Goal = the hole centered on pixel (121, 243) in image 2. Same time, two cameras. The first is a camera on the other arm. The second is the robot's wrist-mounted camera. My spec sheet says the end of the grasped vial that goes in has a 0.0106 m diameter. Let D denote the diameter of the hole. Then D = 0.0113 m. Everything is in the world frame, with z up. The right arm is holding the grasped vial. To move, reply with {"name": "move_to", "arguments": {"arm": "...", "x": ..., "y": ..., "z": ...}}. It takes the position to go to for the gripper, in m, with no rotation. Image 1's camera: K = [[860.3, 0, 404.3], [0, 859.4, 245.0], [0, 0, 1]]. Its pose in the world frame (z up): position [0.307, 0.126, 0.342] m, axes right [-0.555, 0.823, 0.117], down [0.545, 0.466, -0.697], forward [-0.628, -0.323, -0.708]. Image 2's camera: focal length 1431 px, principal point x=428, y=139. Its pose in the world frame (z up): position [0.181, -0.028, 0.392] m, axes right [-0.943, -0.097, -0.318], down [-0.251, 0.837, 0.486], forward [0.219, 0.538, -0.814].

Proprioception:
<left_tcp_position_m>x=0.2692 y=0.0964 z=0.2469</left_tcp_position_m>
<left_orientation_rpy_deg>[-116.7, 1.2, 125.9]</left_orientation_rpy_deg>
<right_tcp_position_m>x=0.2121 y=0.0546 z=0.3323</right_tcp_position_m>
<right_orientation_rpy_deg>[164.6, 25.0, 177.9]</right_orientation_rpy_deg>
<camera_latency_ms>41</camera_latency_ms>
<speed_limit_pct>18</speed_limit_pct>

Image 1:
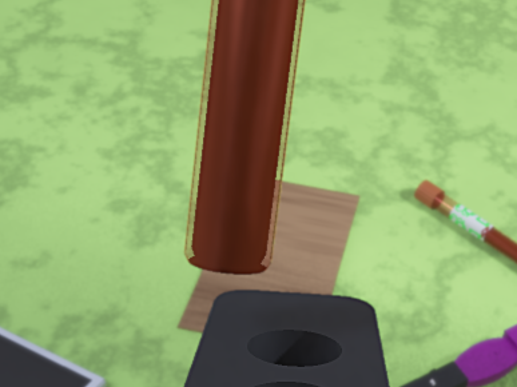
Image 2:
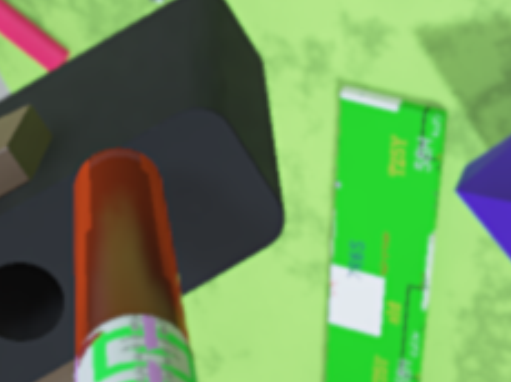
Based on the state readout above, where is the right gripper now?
x=0.2121 y=0.0546 z=0.3323
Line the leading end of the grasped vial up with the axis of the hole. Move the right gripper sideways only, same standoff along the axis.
{"name": "move_to", "arguments": {"arm": "right", "x": 0.2110, "y": 0.0648, "z": 0.3350}}
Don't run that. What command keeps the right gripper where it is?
{"name": "move_to", "arguments": {"arm": "right", "x": 0.2121, "y": 0.0546, "z": 0.3323}}
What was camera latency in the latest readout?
41 ms
